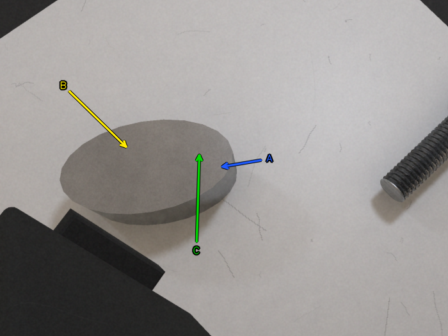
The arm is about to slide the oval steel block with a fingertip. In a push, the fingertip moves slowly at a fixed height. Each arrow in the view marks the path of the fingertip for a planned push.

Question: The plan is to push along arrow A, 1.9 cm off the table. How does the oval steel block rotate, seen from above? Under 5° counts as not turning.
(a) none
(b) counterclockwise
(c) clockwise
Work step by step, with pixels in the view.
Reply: The push goes from [260, 160] to [222, 166].
In the view, it goes mostly left.
The center of mass is at [154, 174].
The push's line passes through the center of mass.
Pushing left, through the center of mass, slides it with almost no turn.
Answer: a
